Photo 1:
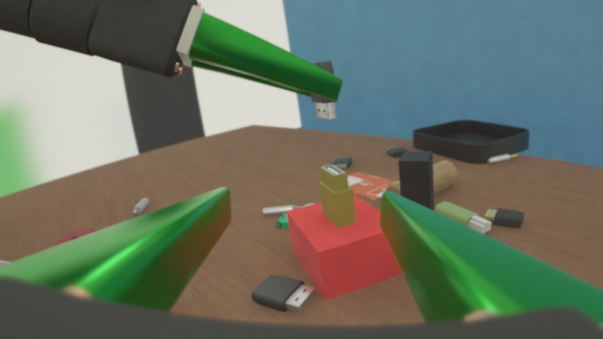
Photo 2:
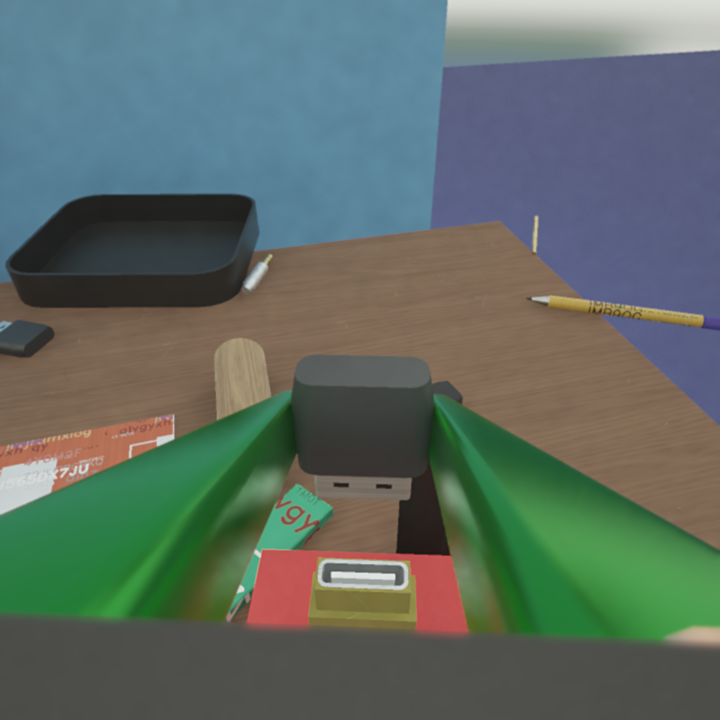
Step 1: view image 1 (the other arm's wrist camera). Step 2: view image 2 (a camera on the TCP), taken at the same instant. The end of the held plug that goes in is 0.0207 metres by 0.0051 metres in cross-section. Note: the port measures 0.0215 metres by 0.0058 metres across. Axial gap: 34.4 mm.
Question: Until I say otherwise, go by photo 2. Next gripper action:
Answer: It's lined up and straight, so guide it straight in.
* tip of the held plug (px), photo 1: [326, 117]
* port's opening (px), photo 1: [332, 169]
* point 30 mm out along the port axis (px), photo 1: [327, 124]
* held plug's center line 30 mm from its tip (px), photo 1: [319, 69]
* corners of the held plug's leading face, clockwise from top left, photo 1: [317, 116], [324, 115], [336, 118], [328, 119]
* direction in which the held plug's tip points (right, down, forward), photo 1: [0.14, 0.95, 0.27]
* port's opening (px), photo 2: [363, 574]
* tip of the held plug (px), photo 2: [363, 490]
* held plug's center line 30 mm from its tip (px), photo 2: [362, 388]
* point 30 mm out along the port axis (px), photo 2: [362, 502]
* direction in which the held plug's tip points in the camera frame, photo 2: [0.01, 0.78, 0.63]
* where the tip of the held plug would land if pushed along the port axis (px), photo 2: [363, 573]
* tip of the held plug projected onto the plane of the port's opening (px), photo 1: [333, 169]
